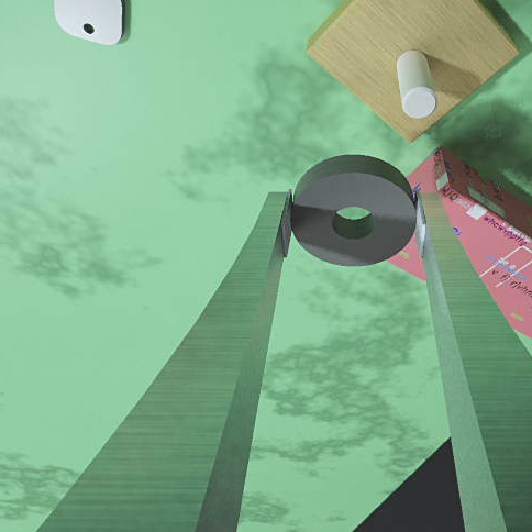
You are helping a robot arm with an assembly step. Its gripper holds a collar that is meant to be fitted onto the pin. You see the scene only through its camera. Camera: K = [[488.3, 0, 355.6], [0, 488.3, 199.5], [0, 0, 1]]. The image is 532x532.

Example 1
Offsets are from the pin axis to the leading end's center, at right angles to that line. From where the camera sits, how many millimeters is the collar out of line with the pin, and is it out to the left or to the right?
22.6 mm, to the left
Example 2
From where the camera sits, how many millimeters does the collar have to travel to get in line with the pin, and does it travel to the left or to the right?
22.6 mm, to the right
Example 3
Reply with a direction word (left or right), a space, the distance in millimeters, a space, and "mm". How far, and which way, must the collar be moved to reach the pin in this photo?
right 22.6 mm
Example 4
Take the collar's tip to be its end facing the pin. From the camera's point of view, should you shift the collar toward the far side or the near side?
The near side
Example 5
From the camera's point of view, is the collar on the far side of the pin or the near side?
The far side
